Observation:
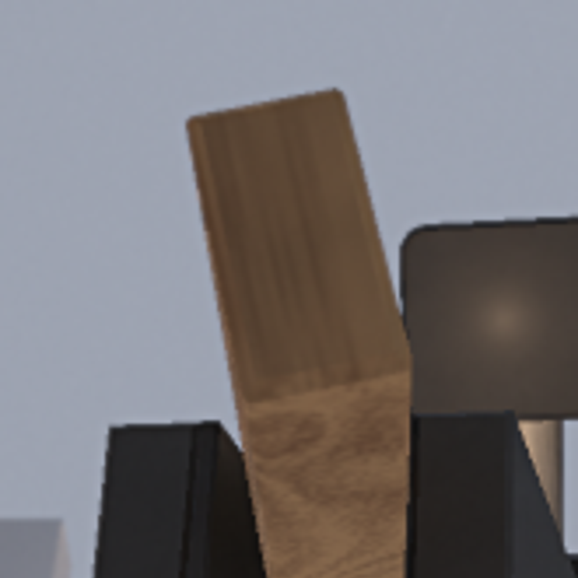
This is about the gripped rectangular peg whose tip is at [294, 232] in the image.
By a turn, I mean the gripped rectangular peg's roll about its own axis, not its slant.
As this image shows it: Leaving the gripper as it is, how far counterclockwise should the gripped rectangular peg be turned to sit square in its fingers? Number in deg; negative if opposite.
-15.0

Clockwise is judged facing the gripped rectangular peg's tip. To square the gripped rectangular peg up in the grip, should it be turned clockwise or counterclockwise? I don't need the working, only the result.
clockwise

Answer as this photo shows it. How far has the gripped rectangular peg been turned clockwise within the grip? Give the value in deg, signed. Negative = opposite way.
-15.0

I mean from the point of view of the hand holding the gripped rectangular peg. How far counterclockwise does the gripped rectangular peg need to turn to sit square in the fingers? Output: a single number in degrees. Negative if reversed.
+15.0
